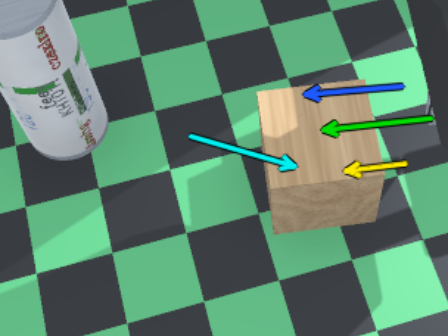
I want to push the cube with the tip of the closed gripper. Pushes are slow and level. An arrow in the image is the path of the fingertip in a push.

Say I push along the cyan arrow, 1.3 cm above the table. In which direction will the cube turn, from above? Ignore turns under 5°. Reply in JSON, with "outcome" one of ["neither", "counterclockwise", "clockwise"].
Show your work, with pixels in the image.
The push goes from [190, 136] to [294, 166].
In the image, it goes mostly right.
The center of mass is at [318, 158]. Projected to the push's height, it's at [317, 173].
The push's line passes through the center of mass.
Pushing right, through the center of mass, slides it with almost no turn.
Answer: {"outcome": "neither"}
